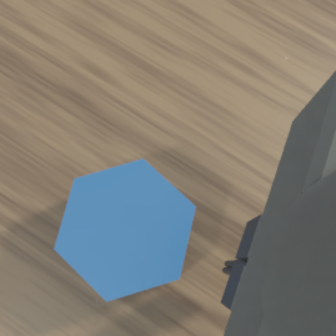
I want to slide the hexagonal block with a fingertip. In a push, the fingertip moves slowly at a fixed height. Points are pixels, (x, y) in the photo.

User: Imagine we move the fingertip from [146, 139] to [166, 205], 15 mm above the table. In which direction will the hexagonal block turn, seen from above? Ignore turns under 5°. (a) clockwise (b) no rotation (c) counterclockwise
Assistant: a

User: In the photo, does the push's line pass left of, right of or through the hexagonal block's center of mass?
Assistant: Right of it

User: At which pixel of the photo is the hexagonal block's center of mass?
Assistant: [129, 230]
